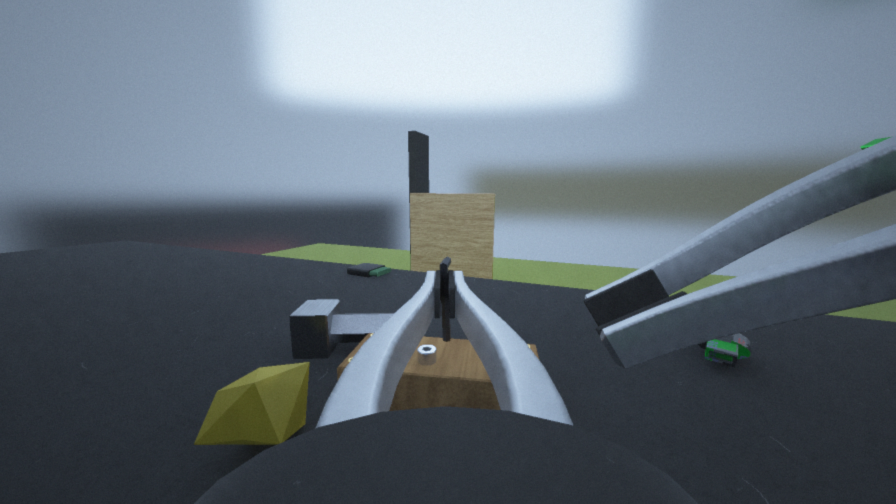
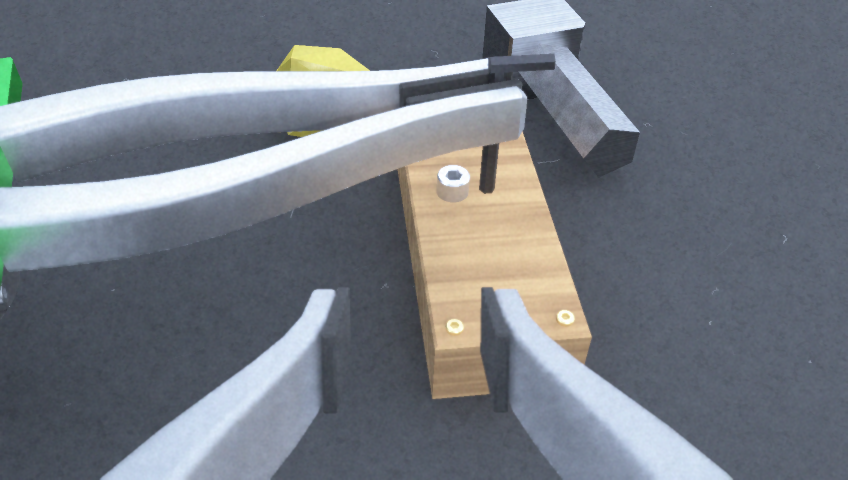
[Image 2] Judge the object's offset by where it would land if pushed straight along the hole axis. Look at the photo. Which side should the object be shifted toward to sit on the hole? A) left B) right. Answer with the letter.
A
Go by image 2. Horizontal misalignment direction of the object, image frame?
right
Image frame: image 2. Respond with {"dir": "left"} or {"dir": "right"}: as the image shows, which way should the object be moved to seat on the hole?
{"dir": "left"}
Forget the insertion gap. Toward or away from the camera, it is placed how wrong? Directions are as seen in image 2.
Too much toward the camera
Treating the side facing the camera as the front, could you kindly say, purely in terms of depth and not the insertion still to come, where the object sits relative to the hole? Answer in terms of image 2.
In front of it
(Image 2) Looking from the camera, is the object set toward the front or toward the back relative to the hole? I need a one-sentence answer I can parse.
It is set toward the front.
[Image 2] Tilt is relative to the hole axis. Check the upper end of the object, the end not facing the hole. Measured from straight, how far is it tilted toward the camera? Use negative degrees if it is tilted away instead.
-2.2°
